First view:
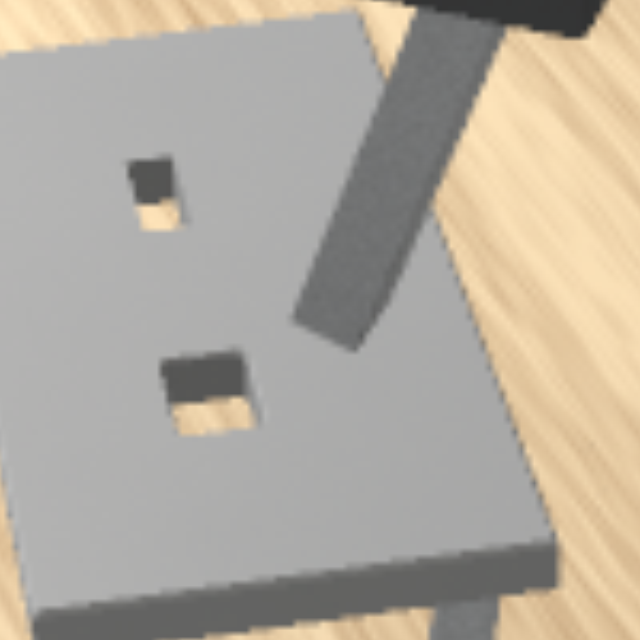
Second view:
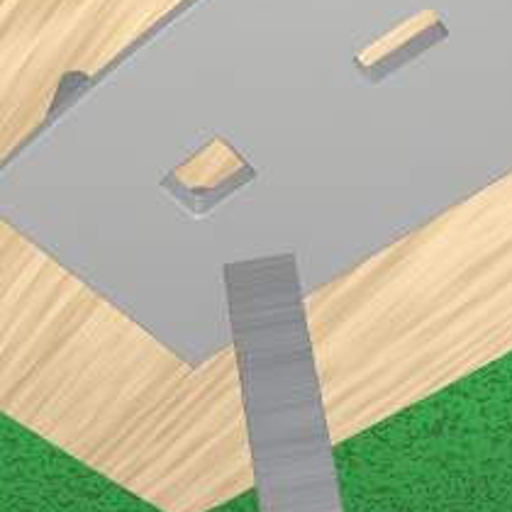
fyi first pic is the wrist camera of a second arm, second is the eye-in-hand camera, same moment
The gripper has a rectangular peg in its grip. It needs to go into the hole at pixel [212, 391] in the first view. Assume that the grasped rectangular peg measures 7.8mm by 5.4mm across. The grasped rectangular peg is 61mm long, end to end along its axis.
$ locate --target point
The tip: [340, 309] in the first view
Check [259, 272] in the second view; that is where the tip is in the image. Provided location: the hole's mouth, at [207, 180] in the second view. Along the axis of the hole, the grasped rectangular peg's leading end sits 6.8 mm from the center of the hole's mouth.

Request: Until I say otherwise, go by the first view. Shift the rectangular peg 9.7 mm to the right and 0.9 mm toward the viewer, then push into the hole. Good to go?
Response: Not yet. That move goes the wrong way. Tilt the rectangular peg's tail end 18° to the left and 3° away from the viewer, pivoting on its tip. Roll it 33° anticlockwise, as seen from its tail end. Move the rectangular peg 9.7 mm to the left and 0.9 mm toward the viewer. Then guide it straight in.
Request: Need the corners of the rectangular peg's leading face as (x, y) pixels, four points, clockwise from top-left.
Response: [327, 266], [391, 299], [354, 354], [289, 320]
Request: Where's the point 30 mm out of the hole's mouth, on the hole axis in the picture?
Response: [200, 56]
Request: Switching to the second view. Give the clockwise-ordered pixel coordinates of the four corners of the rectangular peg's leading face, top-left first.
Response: [222, 264], [293, 252], [295, 279], [228, 290]
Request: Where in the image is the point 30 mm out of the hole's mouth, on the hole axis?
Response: [203, 374]
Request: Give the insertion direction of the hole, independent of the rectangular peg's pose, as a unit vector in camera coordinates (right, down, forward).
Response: [-0.07, -0.73, 0.67]
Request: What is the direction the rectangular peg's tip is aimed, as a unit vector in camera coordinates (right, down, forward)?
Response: [-0.16, -0.89, 0.42]
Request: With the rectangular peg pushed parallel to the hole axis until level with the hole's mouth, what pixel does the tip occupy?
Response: [257, 235]
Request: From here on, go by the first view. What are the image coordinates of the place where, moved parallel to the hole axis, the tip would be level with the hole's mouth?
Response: [340, 381]
